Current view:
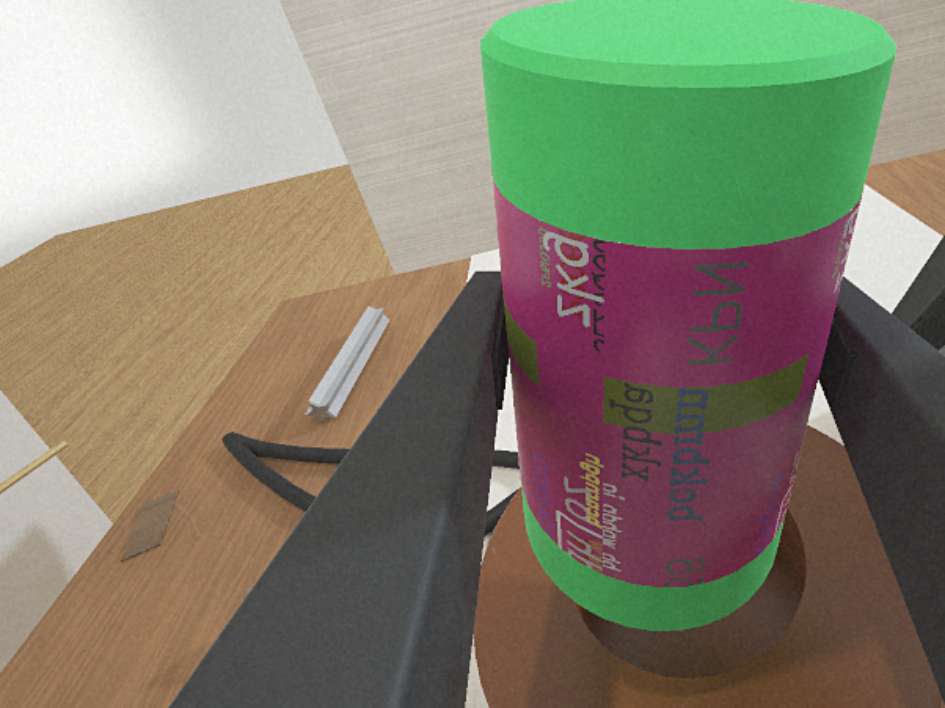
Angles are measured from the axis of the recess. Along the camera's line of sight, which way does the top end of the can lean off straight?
Toward the camera
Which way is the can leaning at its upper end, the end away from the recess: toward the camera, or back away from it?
Toward the camera
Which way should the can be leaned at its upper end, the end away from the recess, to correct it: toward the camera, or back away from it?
Back away from it
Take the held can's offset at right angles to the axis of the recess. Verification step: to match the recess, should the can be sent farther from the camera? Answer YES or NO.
YES
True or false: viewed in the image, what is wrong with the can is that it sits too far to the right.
False
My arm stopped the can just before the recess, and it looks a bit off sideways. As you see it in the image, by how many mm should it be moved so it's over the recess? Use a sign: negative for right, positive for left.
-5.6 mm
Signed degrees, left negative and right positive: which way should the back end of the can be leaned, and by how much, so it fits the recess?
-12°
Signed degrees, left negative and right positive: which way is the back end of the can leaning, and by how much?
+12°
